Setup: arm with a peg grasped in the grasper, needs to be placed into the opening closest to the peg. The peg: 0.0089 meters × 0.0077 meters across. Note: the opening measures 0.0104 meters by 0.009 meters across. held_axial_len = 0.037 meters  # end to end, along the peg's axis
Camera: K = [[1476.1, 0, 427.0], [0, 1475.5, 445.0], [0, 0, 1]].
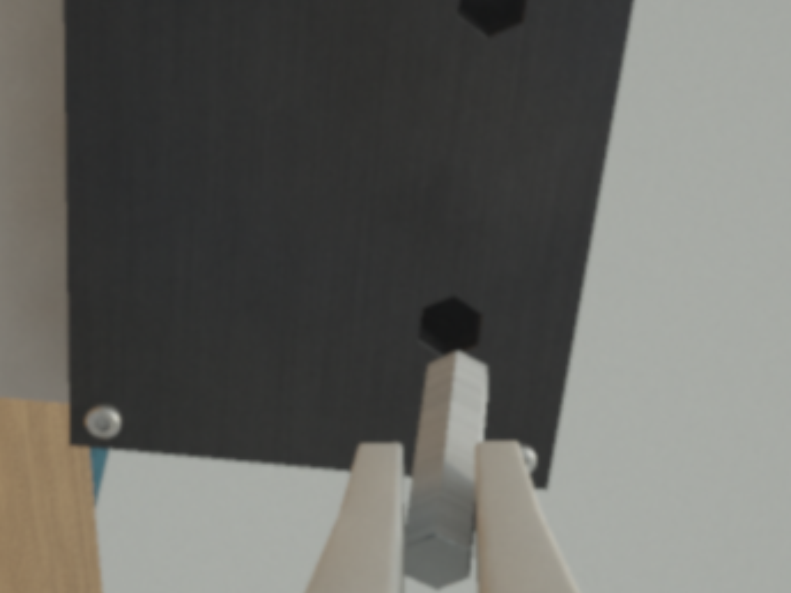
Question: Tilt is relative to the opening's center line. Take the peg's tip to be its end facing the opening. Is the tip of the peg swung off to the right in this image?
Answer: Yes.

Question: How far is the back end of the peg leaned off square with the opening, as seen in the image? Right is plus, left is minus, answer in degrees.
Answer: -5.2°

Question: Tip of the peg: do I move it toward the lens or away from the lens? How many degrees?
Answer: Away from the lens, 7.8°

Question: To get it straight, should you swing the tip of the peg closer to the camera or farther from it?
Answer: farther

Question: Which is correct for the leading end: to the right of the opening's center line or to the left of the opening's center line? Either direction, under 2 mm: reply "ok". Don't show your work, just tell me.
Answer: ok

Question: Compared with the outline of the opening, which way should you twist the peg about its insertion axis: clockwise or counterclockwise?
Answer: Twist it clockwise.

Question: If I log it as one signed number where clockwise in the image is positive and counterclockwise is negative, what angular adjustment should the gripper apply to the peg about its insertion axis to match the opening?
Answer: 7.3°

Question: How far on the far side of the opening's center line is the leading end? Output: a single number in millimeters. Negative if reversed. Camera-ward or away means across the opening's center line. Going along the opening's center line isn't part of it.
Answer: -6
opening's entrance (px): [449, 327]
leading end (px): [457, 377]
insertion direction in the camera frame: [0.00, -0.50, 0.87]
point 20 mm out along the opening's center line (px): [451, 389]
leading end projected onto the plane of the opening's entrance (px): [454, 292]
